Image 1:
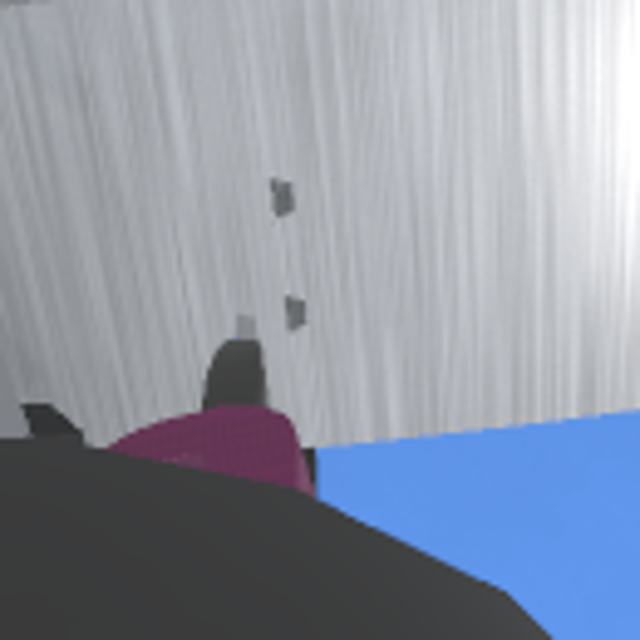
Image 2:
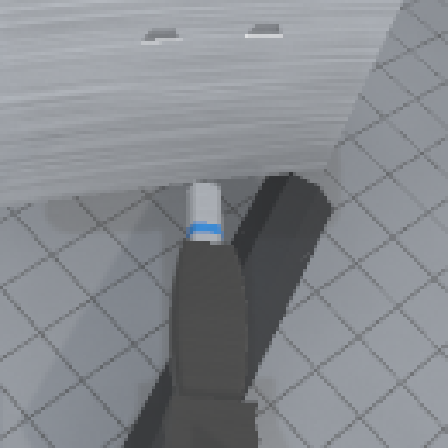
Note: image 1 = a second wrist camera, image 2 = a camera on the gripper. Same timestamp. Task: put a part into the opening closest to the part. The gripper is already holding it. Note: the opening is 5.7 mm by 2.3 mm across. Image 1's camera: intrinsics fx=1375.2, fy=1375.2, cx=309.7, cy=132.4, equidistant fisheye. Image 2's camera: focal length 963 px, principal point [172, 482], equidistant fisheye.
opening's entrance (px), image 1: [282, 199]
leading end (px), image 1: [248, 333]
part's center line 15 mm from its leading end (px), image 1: [242, 391]
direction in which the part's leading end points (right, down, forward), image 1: [0.00, -0.22, 0.98]
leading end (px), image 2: [205, 186]
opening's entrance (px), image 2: [161, 35]
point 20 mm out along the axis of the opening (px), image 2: [197, 131]
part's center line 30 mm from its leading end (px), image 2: [208, 376]
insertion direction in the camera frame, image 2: [-0.26, -0.92, 0.30]
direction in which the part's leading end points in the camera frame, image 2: [0.00, -0.94, 0.33]
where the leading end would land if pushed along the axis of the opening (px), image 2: [157, 55]
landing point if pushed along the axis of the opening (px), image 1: [246, 203]
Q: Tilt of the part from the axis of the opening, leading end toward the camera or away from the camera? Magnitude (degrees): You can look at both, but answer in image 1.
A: away, 15°
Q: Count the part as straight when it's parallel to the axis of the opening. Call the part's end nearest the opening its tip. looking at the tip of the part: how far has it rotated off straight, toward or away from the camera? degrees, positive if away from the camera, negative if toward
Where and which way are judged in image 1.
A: +15°
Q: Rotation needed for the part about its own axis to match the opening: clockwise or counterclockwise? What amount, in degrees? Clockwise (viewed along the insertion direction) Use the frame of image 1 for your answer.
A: Unclear from this view: probably between 8° clockwise and 21° counterclockwise. I'd look again from closer, or from another side.
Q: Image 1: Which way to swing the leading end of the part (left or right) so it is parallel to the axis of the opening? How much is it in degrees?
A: left, 2°
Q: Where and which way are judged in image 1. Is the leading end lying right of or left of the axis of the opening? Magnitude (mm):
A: left, 4 mm
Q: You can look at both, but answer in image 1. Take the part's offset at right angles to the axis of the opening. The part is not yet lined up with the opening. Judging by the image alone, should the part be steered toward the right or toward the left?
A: Toward the right
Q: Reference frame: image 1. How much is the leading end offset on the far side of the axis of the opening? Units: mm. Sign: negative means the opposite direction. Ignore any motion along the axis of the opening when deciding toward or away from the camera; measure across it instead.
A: 0
